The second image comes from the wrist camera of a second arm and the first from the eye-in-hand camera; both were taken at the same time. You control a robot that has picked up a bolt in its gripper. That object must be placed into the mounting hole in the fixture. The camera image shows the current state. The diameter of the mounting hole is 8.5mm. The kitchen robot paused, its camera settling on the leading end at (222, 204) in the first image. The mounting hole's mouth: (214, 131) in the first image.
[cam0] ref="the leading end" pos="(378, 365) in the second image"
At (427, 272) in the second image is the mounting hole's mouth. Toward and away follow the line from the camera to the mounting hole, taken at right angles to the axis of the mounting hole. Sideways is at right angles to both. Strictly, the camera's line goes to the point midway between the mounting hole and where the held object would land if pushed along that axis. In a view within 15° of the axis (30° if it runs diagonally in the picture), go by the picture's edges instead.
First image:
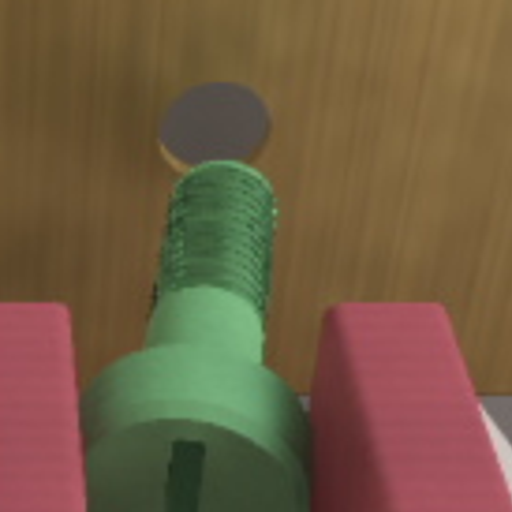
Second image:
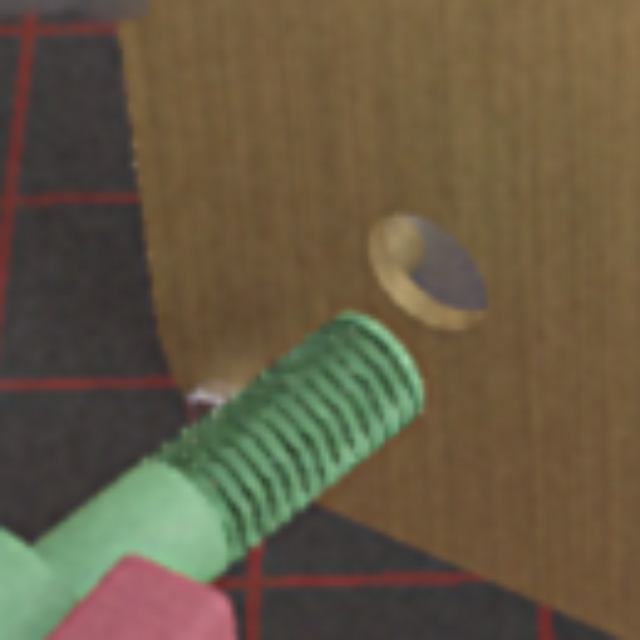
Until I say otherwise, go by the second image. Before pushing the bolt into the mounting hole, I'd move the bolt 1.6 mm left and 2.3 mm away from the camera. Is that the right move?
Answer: Not yet. That move goes the wrong way. Swing the bolt's rear end 8.5 deg right and 6.3 deg towards the camera, pivoting on its leading end. Shift the bolt 1.6 mm left and 2.3 mm towards the camera. Then guide it straight in.
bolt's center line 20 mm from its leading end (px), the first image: (200, 366)
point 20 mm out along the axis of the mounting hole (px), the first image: (247, 281)
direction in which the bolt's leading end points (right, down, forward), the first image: [0.18, -0.64, 0.74]
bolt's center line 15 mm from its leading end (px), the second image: (198, 504)
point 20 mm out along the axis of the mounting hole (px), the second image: (236, 479)
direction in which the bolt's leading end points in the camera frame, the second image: [0.68, -0.57, 0.46]
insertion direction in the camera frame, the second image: [0.53, -0.64, 0.55]
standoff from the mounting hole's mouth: 5.8 mm
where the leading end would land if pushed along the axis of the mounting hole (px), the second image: (431, 307)
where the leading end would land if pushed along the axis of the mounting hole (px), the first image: (213, 163)
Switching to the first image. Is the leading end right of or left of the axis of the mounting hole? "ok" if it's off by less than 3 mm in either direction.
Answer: ok
